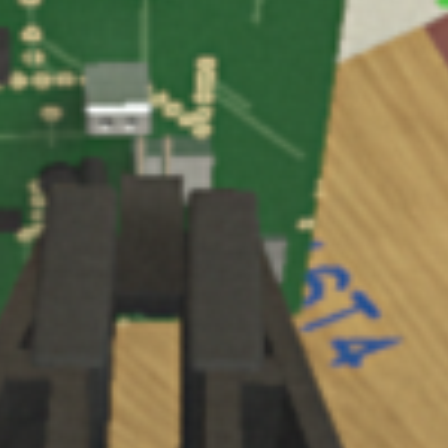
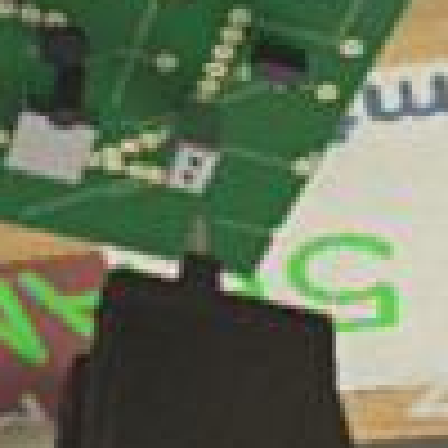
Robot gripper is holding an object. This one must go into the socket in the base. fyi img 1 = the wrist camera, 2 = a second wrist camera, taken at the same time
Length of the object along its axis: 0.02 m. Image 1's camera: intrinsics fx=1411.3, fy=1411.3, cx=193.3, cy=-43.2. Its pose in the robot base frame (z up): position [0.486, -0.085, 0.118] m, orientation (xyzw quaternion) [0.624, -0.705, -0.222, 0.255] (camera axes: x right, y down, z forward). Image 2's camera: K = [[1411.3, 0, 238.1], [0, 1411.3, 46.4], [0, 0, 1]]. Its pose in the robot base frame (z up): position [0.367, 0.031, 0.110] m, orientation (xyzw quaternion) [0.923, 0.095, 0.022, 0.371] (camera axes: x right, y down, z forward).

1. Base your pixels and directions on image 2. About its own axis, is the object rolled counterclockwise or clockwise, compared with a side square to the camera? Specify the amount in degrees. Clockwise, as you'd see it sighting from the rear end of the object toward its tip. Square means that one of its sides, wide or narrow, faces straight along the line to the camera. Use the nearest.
Hard to tell from this view: probably between 51° clockwise and 6° clockwise. A closer look or another angle would help.
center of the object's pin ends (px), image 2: (196, 228)
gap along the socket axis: 4.4 mm
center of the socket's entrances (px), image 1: (119, 123)
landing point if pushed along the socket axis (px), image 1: (151, 108)
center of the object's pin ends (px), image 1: (153, 140)
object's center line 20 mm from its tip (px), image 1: (148, 304)
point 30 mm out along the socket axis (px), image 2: (171, 435)
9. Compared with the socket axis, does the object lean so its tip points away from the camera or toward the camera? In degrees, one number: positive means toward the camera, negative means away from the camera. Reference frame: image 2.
-5
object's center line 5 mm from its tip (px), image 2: (195, 265)
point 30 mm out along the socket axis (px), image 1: (133, 372)
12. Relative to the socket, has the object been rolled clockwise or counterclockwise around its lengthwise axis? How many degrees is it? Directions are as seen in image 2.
Unclear from this view: somewhere between 7° clockwise and 24° counterclockwise. I'd look again from closer, or from another side.
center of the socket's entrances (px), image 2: (190, 170)
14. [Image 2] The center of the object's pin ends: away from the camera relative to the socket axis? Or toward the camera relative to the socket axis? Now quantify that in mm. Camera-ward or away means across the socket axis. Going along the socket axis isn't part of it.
away, 3.7 mm
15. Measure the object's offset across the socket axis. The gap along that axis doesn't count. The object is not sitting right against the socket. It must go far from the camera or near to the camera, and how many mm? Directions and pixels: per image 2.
Near to the camera, by 3.7 mm.
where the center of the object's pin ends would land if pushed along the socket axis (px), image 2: (199, 194)
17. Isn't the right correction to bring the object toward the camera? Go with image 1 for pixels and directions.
No
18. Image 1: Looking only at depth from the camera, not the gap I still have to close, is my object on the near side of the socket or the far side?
It's on the near side.
